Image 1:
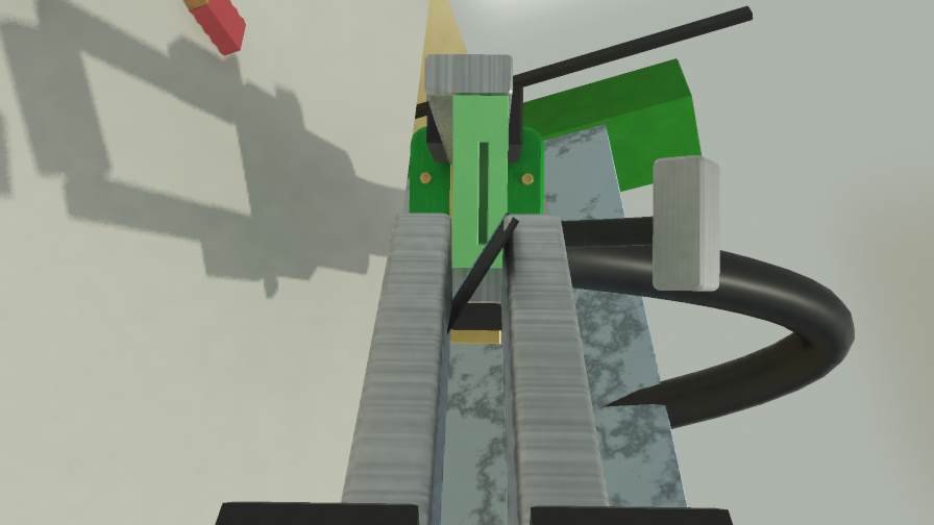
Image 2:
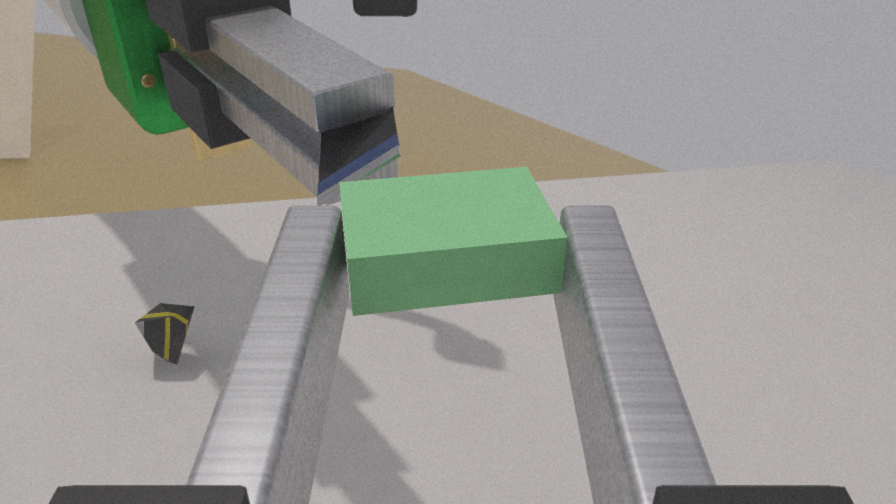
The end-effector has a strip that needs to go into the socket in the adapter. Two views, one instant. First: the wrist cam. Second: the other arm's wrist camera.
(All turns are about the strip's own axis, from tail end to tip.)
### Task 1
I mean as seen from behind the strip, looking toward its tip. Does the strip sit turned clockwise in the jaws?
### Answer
Yes

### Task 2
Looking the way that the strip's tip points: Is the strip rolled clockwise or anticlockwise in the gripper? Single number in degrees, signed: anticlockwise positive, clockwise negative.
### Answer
-32

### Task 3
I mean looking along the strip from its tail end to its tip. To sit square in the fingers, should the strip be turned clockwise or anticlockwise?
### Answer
Anticlockwise
